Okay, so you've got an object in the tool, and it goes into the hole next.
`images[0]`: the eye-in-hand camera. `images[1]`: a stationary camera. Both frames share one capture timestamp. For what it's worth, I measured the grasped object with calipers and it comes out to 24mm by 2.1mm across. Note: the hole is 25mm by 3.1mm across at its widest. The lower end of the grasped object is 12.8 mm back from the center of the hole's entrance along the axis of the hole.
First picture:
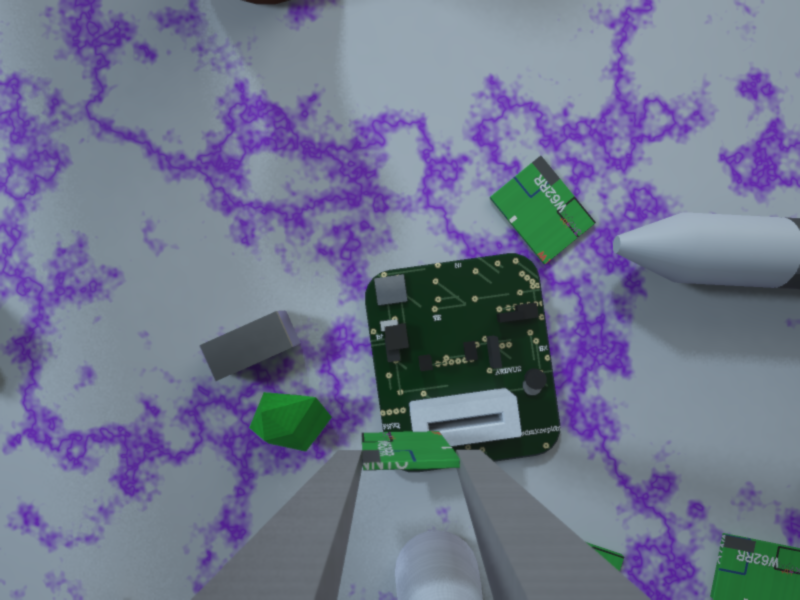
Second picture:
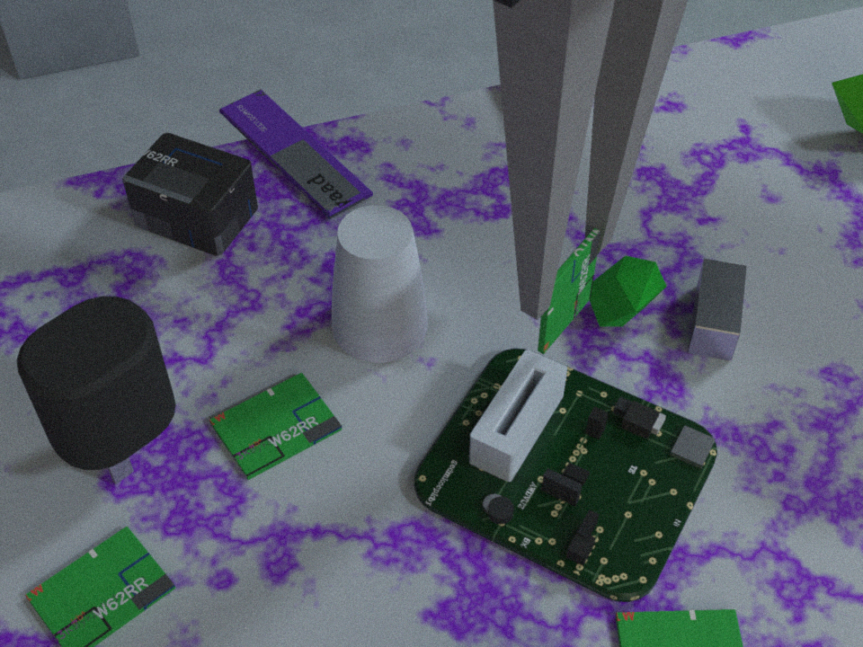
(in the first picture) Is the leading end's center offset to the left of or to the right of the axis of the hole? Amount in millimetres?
22 mm left
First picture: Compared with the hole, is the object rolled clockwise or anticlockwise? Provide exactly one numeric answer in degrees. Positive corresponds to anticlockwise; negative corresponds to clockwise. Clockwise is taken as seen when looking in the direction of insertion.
-8
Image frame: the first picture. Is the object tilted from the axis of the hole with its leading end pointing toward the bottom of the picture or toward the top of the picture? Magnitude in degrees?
2° down
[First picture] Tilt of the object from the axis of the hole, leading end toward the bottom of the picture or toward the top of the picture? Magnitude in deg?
2° down
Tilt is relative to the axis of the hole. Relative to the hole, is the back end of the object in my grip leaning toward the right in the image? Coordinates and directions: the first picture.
Yes
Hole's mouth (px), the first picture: (465, 423)
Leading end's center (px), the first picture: (400, 435)
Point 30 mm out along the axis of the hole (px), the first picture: (480, 449)
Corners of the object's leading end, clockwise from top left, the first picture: (361, 432), (439, 430), (439, 437), (361, 439)
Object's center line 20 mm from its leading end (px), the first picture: (407, 452)
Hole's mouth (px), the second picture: (519, 400)
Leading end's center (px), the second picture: (564, 325)
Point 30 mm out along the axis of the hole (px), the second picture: (526, 335)
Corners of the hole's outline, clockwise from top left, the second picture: (534, 368), (543, 372), (504, 434), (494, 430)
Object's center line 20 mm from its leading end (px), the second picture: (569, 284)
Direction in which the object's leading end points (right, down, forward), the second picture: [0.02, 0.56, 0.83]
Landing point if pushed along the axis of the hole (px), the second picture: (560, 352)
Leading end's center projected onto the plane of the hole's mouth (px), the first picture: (400, 424)
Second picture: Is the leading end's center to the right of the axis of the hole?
Yes
